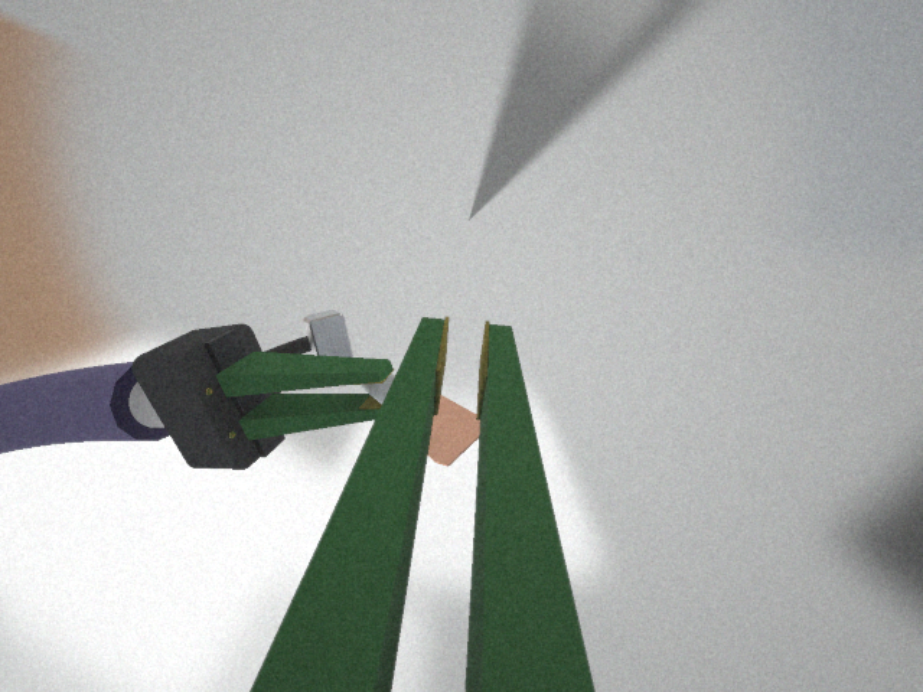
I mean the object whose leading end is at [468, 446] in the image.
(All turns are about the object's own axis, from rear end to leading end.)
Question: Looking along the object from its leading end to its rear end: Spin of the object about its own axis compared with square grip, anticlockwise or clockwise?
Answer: anticlockwise

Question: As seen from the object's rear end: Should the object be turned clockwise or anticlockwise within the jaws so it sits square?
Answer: anticlockwise

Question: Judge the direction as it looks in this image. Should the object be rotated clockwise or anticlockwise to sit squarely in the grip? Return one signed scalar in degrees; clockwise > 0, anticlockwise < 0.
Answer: 15.8

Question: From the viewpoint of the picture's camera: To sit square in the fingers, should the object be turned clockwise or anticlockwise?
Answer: clockwise
